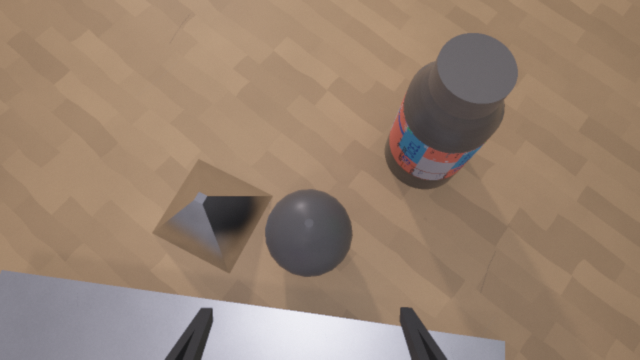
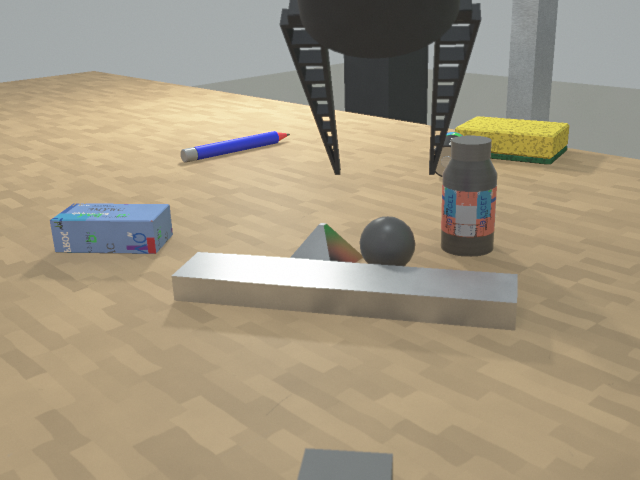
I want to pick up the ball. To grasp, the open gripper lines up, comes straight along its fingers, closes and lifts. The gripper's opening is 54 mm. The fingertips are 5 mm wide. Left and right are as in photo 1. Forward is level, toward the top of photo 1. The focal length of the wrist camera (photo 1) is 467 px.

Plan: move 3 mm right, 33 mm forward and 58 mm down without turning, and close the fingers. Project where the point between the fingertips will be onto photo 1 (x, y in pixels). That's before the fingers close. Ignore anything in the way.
(314, 239)

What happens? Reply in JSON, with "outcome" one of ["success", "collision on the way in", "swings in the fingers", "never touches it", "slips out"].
{"outcome": "success"}
